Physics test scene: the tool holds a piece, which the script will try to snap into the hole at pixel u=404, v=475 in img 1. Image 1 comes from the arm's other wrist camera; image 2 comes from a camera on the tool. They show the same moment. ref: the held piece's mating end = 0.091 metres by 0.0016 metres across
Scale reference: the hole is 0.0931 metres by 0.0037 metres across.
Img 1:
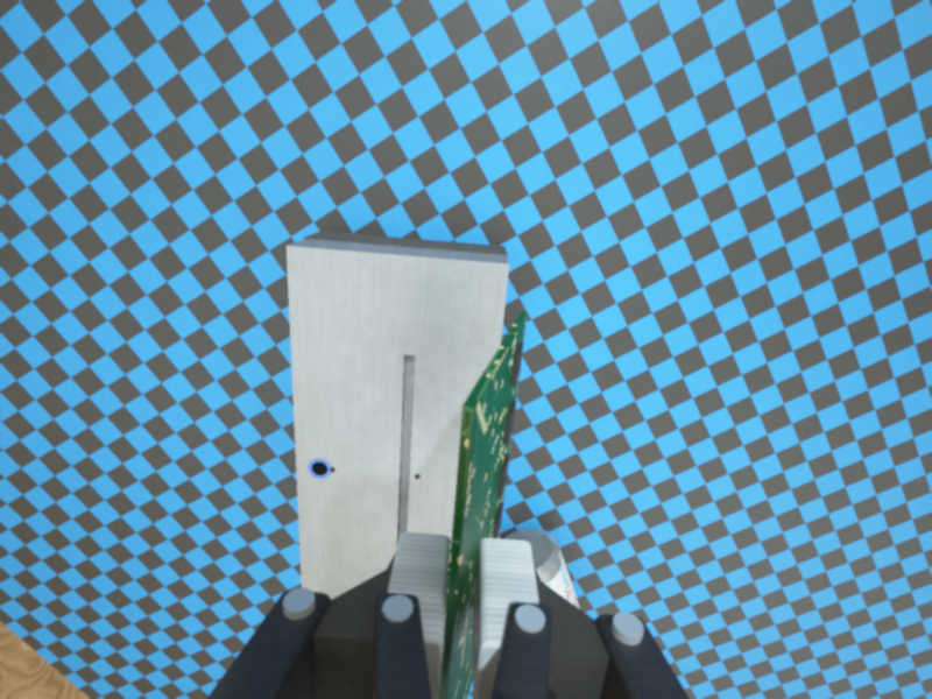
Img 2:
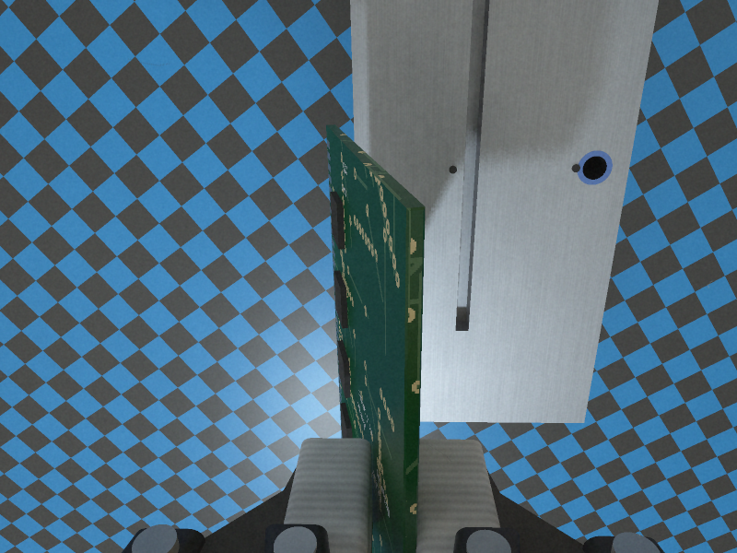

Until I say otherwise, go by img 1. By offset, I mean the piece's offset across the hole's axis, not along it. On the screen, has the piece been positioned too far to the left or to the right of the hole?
It has been positioned too far to the right.
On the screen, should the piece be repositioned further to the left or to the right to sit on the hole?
It should be repositioned further to the left.
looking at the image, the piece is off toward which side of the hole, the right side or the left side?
the right side
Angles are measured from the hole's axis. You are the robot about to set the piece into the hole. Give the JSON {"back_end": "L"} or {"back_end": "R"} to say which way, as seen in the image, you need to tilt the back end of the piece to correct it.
{"back_end": "R"}
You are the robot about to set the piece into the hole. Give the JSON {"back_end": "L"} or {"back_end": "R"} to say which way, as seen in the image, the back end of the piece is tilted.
{"back_end": "L"}
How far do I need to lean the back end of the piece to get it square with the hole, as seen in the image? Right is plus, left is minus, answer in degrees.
13.3°
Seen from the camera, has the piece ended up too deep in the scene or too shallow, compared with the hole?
Too shallow
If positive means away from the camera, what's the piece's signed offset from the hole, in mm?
-29.7 mm
